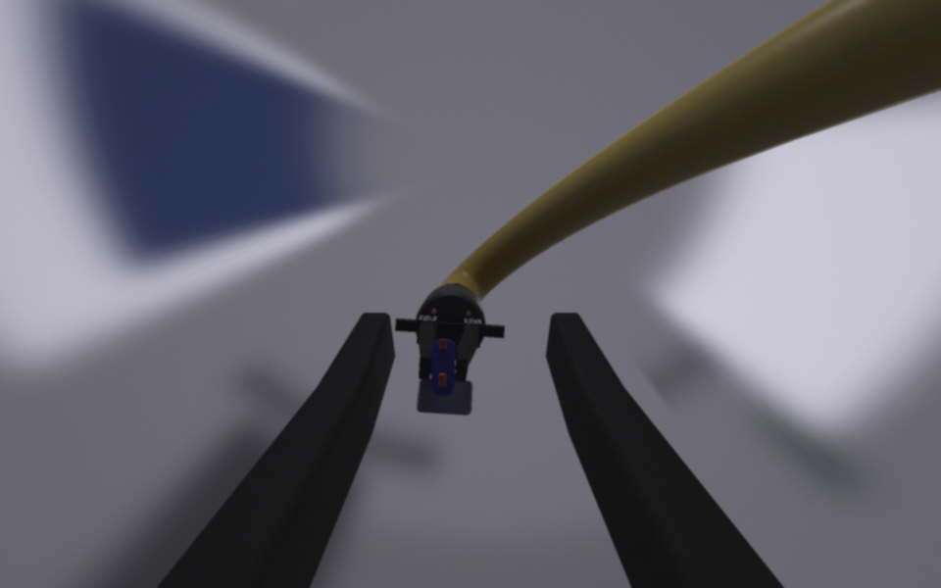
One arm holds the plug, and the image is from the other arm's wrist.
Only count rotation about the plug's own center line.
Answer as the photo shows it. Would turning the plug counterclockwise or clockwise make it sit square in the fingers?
clockwise
